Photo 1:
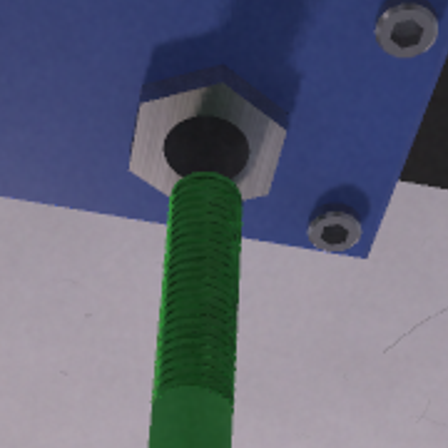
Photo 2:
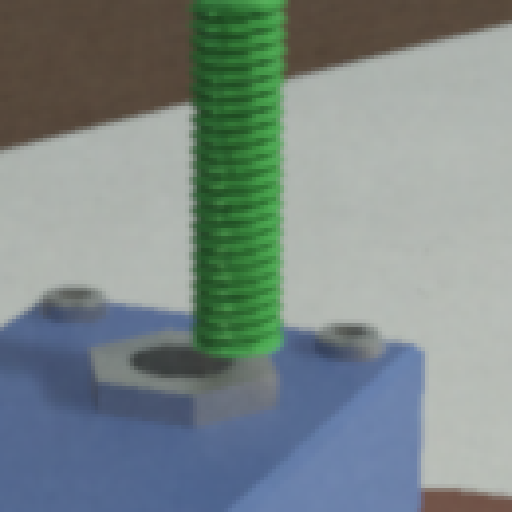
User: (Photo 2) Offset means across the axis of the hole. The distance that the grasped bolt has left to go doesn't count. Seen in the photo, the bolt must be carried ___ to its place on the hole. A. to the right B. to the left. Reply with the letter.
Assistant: B

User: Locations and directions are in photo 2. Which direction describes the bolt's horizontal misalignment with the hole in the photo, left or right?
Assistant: Right

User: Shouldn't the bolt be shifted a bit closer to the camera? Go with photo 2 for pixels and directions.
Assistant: No

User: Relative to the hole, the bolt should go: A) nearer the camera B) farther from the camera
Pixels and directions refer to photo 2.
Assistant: B
